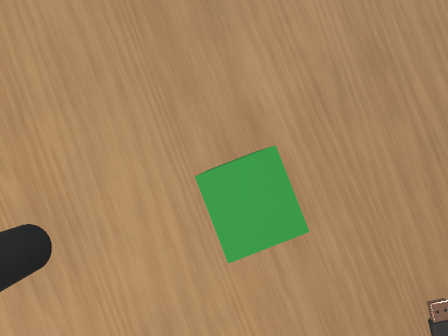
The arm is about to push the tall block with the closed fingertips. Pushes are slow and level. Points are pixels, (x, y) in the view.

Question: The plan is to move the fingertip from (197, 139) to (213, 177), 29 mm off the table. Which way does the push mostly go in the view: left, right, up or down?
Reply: down

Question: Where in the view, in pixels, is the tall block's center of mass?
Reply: (245, 192)

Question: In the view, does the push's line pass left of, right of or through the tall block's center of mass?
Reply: Left of it

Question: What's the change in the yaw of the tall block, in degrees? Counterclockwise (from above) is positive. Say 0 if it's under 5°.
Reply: 17
